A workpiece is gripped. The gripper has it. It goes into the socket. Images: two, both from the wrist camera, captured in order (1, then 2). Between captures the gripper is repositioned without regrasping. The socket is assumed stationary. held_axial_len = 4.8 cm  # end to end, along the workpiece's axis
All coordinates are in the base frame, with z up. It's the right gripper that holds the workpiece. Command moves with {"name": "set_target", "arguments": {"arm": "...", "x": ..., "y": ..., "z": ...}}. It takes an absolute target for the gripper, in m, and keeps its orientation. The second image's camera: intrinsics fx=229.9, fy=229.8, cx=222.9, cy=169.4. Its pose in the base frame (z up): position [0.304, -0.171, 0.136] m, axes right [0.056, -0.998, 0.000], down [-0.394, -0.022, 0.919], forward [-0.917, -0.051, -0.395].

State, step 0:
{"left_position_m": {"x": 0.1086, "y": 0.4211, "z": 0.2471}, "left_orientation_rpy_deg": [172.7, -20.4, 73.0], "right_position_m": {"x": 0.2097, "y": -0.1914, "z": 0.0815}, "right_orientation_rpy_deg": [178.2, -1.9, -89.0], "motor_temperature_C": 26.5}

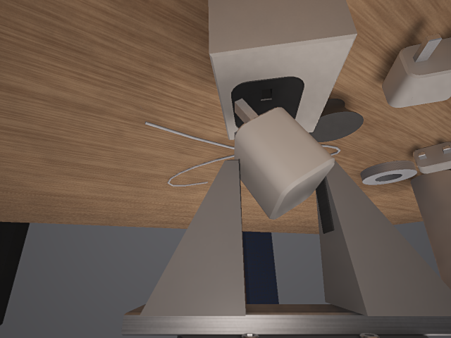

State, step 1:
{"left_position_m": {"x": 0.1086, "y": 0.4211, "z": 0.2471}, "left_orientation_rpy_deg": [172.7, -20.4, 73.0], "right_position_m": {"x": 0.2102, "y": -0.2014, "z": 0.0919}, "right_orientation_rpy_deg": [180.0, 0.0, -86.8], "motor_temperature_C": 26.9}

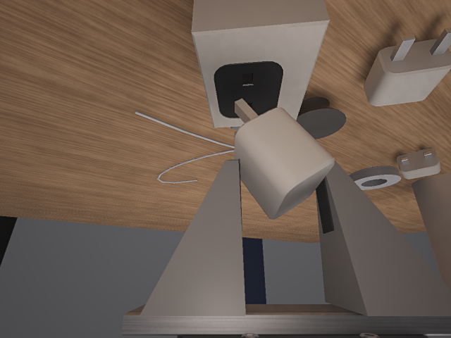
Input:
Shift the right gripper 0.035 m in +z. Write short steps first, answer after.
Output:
Now at {"x": 0.2102, "y": -0.2014, "z": 0.0919}
Move by {"x": 0.0000, "y": 0.0000, "z": 0.0350}
x: 0.2102 + 0.0000 = 0.2102
y: -0.2014 + 0.0000 = -0.2014
z: 0.0919 + 0.0350 = 0.1269
Answer: {"name": "set_target", "arguments": {"arm": "right", "x": 0.2102, "y": -0.2014, "z": 0.1269}}
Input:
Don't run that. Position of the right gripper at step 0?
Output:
{"x": 0.2097, "y": -0.1914, "z": 0.0815}
